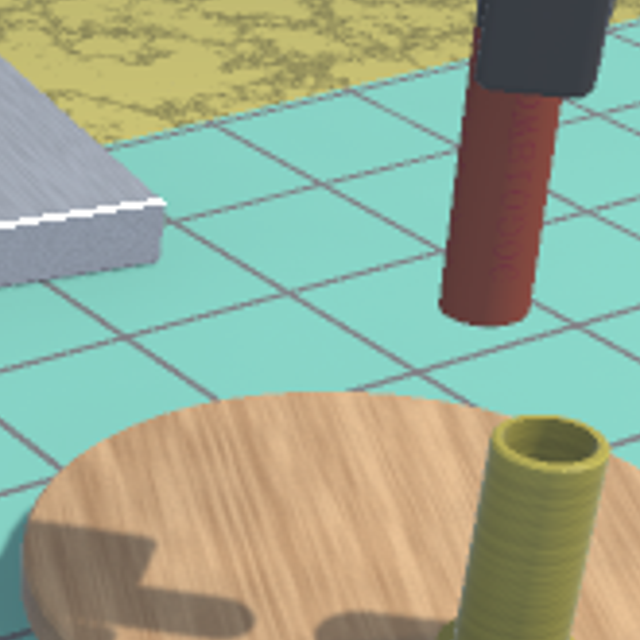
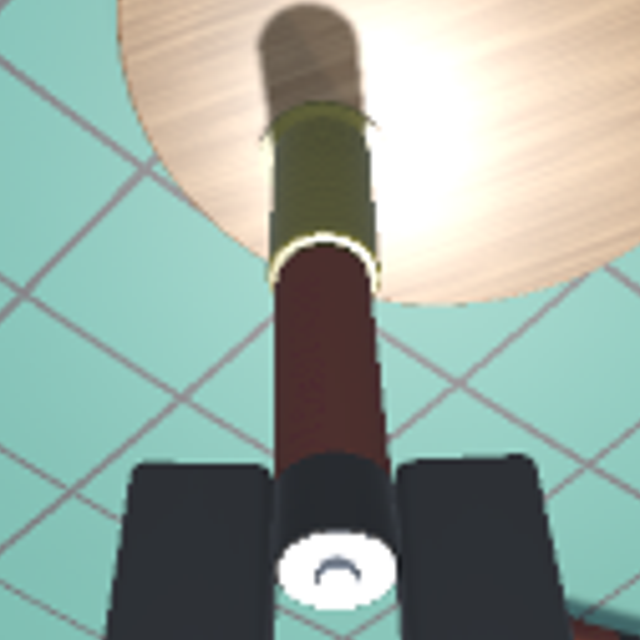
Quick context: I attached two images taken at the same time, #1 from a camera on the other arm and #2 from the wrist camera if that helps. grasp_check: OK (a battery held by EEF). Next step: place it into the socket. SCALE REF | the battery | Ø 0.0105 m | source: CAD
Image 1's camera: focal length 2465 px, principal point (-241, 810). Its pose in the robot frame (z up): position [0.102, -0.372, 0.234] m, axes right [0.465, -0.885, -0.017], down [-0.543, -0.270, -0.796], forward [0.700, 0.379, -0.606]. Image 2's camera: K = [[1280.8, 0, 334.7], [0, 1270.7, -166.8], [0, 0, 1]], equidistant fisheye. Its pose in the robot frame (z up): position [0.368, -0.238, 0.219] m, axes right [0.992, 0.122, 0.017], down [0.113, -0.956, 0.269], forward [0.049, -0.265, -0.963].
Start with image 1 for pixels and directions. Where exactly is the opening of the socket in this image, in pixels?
(550, 440)

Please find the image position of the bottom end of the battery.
(483, 310)

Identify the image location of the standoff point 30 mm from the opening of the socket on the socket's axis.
(597, 206)

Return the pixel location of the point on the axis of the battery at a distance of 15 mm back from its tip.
(500, 189)

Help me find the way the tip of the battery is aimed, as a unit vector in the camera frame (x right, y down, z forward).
[0.04, 0.81, 0.58]

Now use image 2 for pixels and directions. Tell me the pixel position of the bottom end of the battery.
(323, 284)

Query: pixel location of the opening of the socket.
(323, 278)

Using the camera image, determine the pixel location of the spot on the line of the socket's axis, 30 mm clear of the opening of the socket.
(326, 439)

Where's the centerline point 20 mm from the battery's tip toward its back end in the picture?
(328, 396)

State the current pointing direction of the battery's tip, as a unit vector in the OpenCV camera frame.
[-0.03, -0.24, 0.97]

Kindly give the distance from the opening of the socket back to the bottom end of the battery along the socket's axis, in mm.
16

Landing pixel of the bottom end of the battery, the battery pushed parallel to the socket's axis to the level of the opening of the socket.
(322, 209)

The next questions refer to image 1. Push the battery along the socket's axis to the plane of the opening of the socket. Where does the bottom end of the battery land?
(463, 427)

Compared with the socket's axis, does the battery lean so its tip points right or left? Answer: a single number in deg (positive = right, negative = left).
2

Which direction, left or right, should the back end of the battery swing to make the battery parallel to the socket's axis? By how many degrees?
2 degrees right

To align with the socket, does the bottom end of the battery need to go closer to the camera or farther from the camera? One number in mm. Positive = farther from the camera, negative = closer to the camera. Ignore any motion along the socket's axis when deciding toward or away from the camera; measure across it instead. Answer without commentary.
0

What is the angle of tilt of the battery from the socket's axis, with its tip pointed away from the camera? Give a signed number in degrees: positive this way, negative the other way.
-1

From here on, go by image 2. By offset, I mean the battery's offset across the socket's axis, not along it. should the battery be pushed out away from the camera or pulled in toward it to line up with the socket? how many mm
pushed out away from the camera, 10 mm

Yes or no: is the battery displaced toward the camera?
Yes
